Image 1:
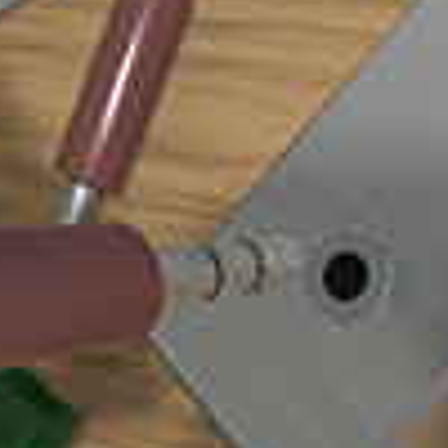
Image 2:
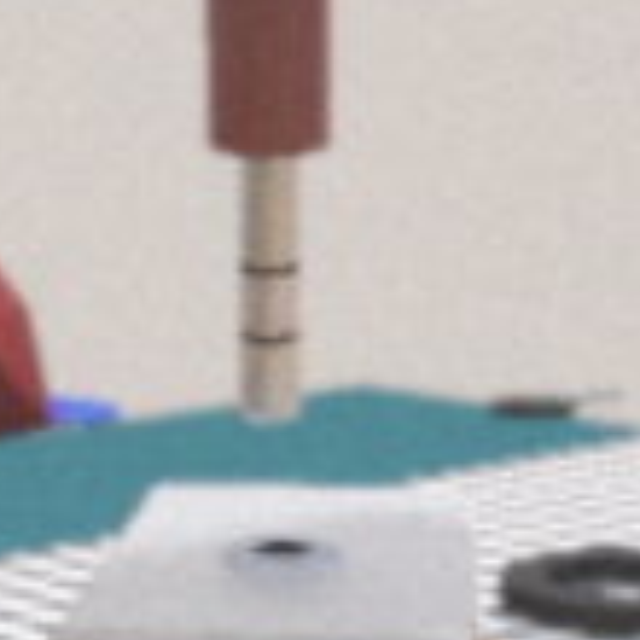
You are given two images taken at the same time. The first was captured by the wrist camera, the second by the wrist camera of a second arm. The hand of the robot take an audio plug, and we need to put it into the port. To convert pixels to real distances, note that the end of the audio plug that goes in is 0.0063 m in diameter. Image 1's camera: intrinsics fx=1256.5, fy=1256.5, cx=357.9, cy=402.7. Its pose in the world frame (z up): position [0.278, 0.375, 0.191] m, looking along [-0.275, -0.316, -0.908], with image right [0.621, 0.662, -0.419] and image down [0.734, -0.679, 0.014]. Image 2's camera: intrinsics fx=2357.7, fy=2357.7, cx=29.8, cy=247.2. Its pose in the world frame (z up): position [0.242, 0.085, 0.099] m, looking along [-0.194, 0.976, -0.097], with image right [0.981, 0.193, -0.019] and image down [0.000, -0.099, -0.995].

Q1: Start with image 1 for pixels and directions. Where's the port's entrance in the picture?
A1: (345, 276)

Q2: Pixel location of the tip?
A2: (286, 261)

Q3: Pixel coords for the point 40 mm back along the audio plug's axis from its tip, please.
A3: (42, 293)

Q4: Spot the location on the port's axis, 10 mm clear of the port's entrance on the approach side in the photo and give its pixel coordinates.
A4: (311, 270)

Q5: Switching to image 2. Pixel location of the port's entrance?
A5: (282, 549)

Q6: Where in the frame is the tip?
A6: (269, 415)

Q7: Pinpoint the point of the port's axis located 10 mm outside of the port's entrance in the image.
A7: (281, 456)

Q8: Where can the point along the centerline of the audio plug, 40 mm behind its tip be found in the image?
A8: (268, 46)

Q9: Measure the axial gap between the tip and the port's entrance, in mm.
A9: 14.5 mm

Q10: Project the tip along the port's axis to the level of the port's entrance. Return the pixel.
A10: (270, 549)

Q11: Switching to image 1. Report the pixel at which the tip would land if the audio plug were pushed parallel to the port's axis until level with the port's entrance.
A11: (338, 271)

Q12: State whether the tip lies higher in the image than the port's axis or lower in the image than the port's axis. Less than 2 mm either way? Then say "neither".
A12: neither

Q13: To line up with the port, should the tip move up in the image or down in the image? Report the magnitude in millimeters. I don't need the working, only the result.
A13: Down, 0.4 mm

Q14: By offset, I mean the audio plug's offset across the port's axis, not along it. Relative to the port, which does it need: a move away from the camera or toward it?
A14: toward

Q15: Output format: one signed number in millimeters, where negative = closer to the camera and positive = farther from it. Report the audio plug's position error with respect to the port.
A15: 1.2

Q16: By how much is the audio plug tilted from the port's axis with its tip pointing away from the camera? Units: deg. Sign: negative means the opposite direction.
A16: -6

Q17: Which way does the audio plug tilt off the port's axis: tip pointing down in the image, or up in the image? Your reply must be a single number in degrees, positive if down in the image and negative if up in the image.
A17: -10

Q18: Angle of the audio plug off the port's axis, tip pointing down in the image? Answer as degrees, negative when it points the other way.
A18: -10
